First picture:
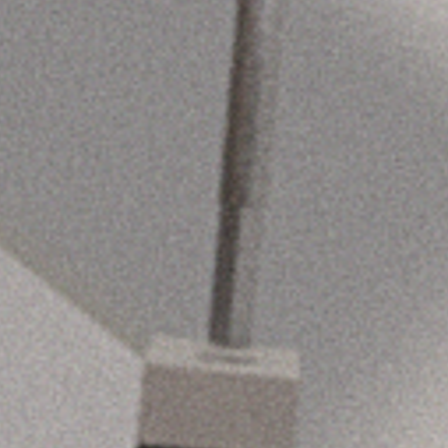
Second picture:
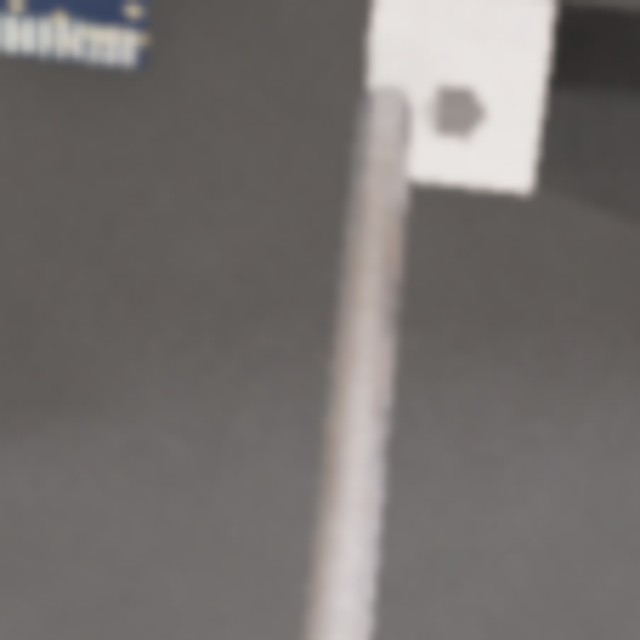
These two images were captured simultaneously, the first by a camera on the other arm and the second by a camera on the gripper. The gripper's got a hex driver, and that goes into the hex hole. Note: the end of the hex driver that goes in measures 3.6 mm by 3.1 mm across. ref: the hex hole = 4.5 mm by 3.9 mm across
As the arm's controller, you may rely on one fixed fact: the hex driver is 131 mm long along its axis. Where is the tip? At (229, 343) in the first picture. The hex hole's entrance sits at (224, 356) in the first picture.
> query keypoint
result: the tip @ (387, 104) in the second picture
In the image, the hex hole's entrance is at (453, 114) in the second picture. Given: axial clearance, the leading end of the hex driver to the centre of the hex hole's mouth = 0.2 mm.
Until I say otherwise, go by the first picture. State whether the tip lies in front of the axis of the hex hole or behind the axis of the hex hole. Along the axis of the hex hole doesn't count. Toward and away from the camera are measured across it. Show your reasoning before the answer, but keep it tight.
The first picture: tip at (229, 343), hex hole at (224, 356)
The second picture: tip at (387, 104), hex hole at (453, 114)
Let g be the gap along the axis, d the offset away from the first picture's camera, and s the offset to the right in the first picture
s ≈ 0.3 mm
In the first picture it looks 0.9 mm out along the axis: 0.98 g + 0.18 d = 0.9
In the second picture it looks -4.2 mm across the axis (right is positive): -1.0 d - 0.01 s = -4.2
Solving: g = 0.1 mm, d = 4.2 mm
=> behind
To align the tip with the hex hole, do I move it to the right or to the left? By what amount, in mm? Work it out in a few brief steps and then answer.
Tip at (229, 343), hex hole at (224, 356)
Gap along the axis ≈ 0.2 mm
Pushed straight in, it lands at (229, 346)
Its miss has a component of 3.9 px to the right
Scale that way ≈ 14.3 px/mm
Offset = 3.9 / 14.3 = 0.3 mm
=> 0.3 mm left
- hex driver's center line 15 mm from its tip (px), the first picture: (249, 133)
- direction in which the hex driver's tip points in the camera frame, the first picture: [-0.10, 0.98, 0.16]
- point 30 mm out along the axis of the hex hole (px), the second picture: (414, 453)
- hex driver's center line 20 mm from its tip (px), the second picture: (366, 326)
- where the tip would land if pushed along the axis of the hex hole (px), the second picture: (387, 102)
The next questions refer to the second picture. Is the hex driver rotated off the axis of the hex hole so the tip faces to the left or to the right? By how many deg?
1° left
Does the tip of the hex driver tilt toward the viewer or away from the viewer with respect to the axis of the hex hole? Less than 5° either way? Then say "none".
none
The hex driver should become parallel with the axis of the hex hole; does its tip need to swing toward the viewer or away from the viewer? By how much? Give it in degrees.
0°
